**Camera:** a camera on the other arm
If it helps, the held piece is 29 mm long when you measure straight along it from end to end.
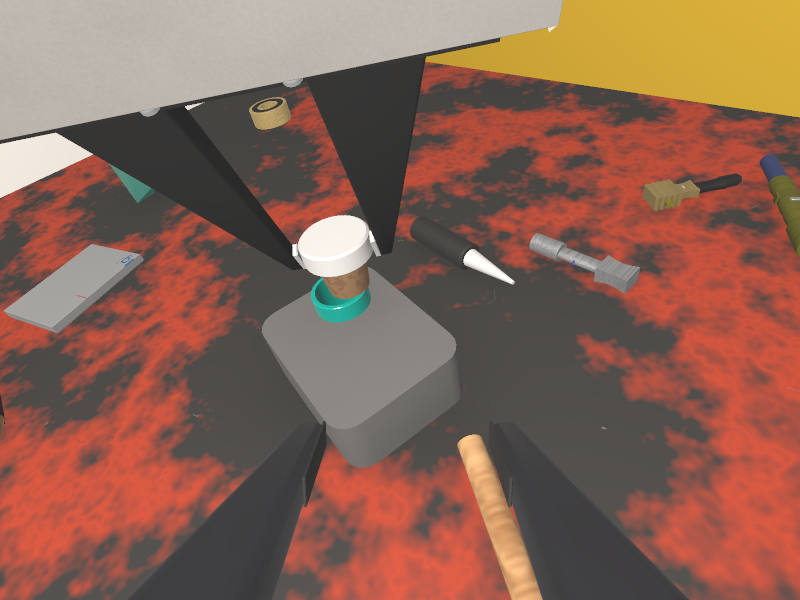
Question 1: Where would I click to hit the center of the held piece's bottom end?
(349, 284)

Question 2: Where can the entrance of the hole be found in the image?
(338, 288)

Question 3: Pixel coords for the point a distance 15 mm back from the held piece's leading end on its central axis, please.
(341, 259)

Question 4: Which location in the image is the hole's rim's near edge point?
(343, 303)

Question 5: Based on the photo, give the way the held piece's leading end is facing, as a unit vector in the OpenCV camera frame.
[0.17, 0.72, 0.68]

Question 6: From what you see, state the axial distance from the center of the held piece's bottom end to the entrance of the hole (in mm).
0.2

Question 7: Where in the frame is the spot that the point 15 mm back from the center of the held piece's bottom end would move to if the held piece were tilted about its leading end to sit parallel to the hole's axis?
(341, 259)

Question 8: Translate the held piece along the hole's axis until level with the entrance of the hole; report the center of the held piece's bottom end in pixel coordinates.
(349, 284)

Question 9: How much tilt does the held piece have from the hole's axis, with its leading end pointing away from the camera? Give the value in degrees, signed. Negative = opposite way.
0

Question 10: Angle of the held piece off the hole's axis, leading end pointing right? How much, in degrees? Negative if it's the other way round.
0
